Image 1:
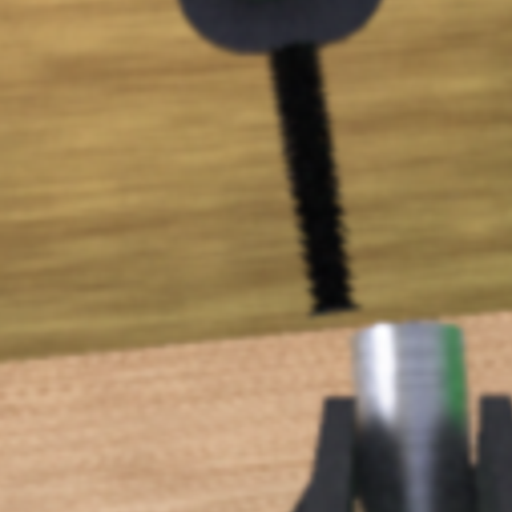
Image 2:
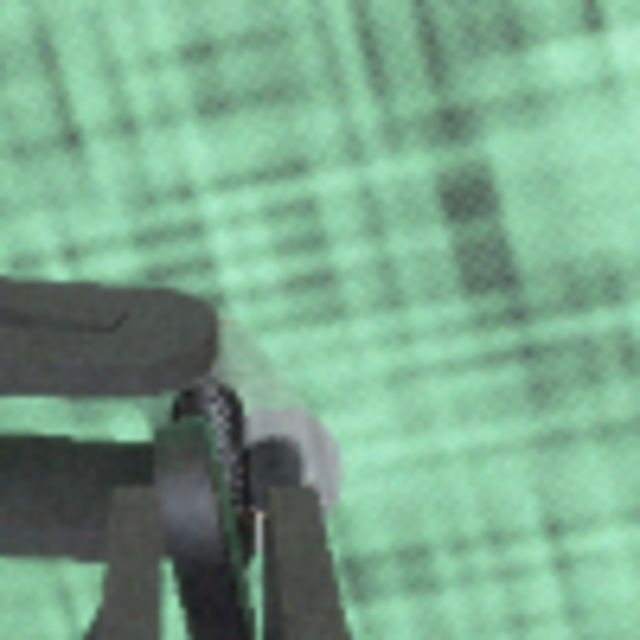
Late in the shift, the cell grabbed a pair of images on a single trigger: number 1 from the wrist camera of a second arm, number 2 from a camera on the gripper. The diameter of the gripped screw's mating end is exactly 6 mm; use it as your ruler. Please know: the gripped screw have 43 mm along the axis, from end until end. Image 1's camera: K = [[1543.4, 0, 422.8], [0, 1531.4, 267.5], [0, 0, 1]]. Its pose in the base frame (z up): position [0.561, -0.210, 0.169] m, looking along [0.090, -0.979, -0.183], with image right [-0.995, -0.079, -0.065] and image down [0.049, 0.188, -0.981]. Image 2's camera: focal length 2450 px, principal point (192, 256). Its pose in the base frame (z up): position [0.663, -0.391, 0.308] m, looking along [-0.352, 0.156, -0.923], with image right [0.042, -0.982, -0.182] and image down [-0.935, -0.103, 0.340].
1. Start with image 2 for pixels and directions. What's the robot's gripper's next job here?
Swing the gripped screw's rear end 13.8 degrees to the right and 4.1 degrees toward the bottom of the picture, pivoting on its tip. Move the gripped screw 6 mm to the right and 7 mm toward the bottom of the picture. Then guide it straight in.
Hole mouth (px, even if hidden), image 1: (406, 335)
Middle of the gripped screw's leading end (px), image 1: (335, 313)
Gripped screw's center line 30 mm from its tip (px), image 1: (289, 27)
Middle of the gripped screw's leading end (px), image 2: (207, 414)
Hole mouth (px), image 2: (270, 479)
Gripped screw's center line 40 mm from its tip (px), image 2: (216, 615)
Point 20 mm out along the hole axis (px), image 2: (347, 587)
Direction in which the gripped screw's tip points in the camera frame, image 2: [-0.01, -0.25, 0.97]
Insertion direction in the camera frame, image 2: [-0.25, -0.31, 0.92]
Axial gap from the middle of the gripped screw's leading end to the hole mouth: 2 mm
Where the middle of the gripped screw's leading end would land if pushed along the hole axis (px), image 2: (201, 406)
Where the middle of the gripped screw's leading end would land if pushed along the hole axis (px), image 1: (335, 329)

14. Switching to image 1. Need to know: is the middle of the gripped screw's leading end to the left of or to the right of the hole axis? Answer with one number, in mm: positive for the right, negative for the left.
-7

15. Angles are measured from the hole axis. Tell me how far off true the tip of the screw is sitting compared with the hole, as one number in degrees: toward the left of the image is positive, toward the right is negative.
-5.3°

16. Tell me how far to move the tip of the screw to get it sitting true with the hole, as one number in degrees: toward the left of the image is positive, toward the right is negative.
5.3°
